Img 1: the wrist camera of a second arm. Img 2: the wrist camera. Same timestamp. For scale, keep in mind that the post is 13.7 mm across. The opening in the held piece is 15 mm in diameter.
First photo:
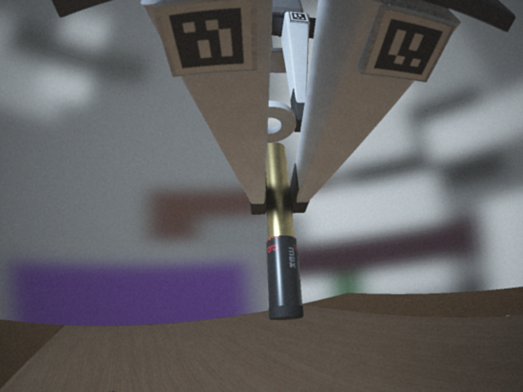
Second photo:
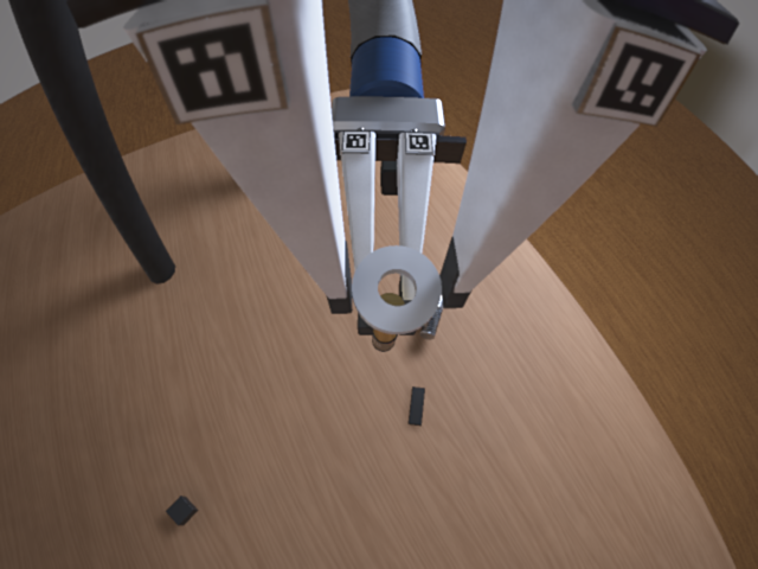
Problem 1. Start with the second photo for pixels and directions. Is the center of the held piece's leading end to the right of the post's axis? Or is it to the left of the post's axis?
right

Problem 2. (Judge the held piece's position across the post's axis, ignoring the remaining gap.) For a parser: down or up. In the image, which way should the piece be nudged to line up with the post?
down
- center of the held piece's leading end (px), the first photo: [269, 126]
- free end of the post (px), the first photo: [274, 149]
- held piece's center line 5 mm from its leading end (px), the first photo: [269, 120]
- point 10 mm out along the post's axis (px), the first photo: [273, 137]
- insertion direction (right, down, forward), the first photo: [0.04, 0.86, -0.51]
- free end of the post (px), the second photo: [389, 307]
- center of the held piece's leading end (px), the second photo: [396, 291]
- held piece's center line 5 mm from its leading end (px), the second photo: [397, 287]
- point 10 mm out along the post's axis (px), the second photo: [390, 302]
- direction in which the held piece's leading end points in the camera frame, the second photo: [-0.04, 0.31, 0.95]
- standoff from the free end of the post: 18.4 mm
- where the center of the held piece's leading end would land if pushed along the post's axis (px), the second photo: [393, 302]
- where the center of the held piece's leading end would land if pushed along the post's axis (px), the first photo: [271, 147]

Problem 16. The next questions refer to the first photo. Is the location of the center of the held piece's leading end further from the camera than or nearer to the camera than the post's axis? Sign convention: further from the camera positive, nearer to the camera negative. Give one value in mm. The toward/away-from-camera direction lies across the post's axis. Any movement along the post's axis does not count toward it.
-2.4
